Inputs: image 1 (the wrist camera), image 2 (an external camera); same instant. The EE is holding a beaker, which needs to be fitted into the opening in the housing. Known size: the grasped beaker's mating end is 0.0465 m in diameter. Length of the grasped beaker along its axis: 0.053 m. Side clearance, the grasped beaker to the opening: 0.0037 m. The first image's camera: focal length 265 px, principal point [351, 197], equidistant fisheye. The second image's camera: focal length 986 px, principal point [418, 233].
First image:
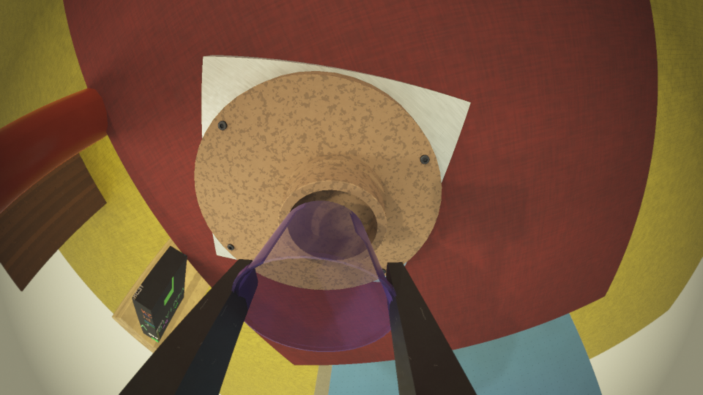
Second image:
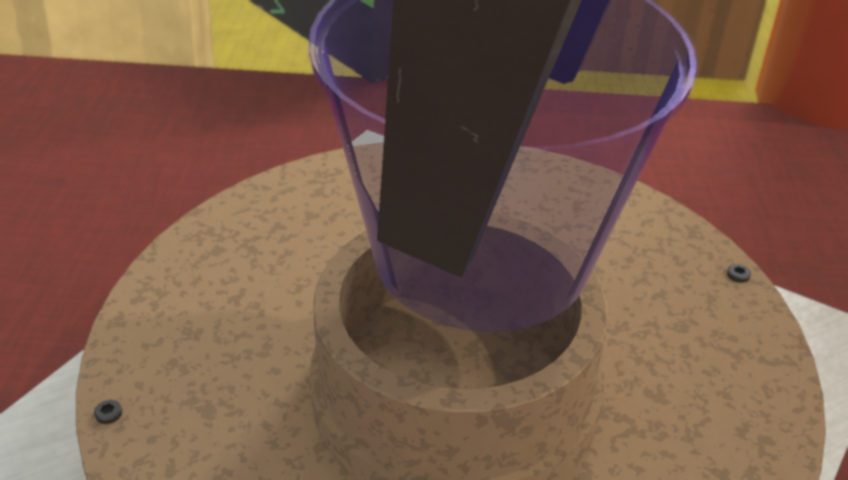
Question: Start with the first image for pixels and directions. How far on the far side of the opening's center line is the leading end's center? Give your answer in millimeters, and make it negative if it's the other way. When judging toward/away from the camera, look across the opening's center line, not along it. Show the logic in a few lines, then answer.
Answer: The first image: leading end at [323, 236], opening at [332, 228]
The second image: leading end at [481, 255], opening at [460, 298]
Let g be the gap along the axis, d the offset away from the first image's camera, and s the offset to the right in the first image
s ≈ -4.6 mm
In the first image it looks 4.5 mm out along the axis: 0.64 g + 0.77 d + 0.02 s = 4.5
In the second image it looks 4.3 mm across the axis (right is positive): -0.89 d - 0.45 s = 4.3
Solving: g = 10.2 mm, d = -2.5 mm
Answer: -2.5
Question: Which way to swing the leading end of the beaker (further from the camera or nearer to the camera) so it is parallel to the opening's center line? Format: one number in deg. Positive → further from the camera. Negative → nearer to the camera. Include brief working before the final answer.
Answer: If it were straight, the beaker would be seen about 41° from end-on
It's seen about 40° from end-on
Its back end leans 41 - 40 = 1° nearer to the camera, so its leading end points further from the camera
Answer: -1
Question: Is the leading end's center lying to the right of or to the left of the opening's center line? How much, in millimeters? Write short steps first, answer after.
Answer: Leading end at [323, 236], opening at [332, 228]
Gap along the axis ≈ 10.2 mm
Pushed straight in, it lands at [324, 224]
Its miss has a component of 7.8 px to the left
Scale that way ≈ 1.7 px/mm
Offset = 7.8 / 1.7 = 4.6 mm
Answer: 4.6 mm left
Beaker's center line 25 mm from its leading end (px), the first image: [319, 268]
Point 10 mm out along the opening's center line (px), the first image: [330, 240]
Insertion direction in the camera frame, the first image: [0.00, -0.54, 0.84]
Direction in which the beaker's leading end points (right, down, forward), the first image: [-0.01, -0.52, 0.86]
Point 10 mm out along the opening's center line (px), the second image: [461, 264]
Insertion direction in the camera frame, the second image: [-0.01, 0.78, 0.63]
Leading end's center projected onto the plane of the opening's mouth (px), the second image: [479, 289]
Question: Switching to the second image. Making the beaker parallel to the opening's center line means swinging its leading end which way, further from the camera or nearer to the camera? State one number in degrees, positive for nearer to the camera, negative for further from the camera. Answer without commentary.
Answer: 1
